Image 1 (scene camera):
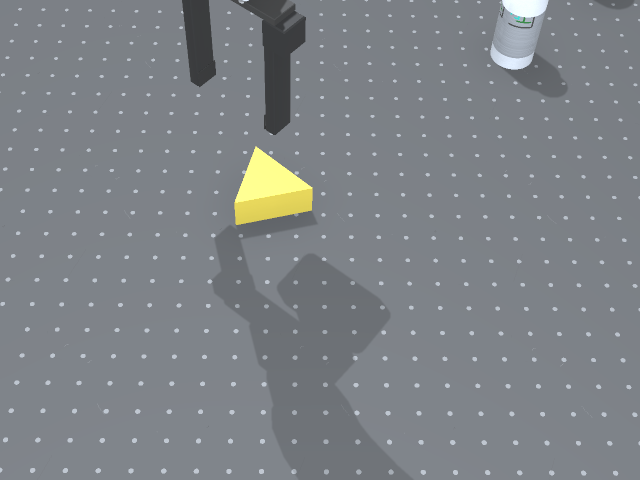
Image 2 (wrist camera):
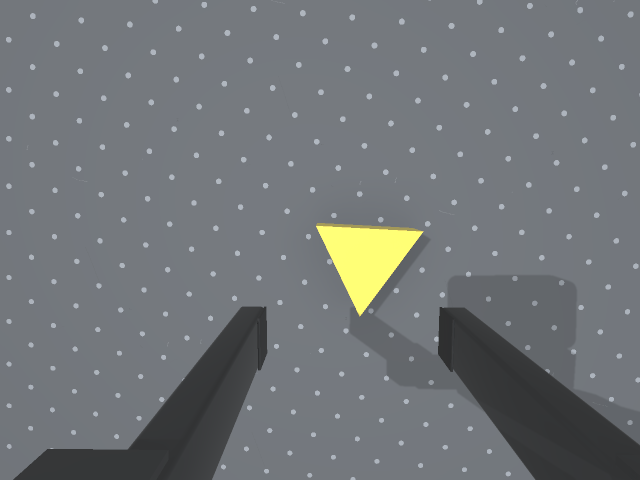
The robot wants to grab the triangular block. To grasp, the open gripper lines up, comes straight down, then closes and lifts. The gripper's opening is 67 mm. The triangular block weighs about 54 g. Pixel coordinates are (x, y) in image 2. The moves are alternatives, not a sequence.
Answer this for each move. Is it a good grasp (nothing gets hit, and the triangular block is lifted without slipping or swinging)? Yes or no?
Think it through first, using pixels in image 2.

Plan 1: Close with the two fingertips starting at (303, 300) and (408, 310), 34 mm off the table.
Way in: clear.
Between the pads: nothing. They close 3 mm short of it.
Answer: No

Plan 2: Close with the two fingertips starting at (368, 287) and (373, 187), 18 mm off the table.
Way in: a finger hits the triangular block at (377, 292).
Answer: No
